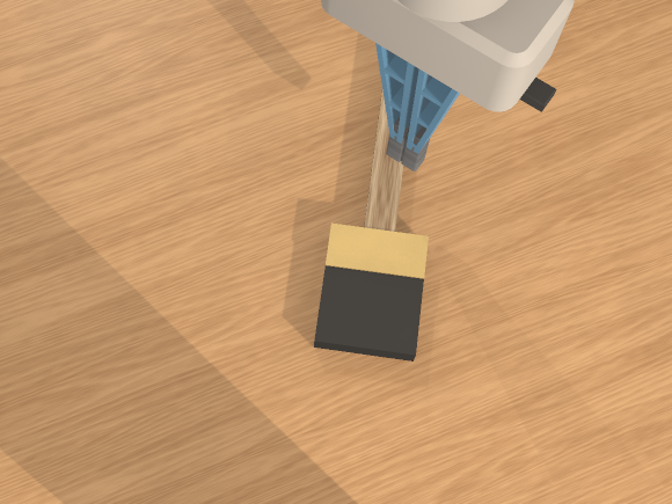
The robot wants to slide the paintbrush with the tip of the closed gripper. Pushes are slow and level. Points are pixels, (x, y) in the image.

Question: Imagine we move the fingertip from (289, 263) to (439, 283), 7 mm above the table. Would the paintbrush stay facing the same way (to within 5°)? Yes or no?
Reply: No
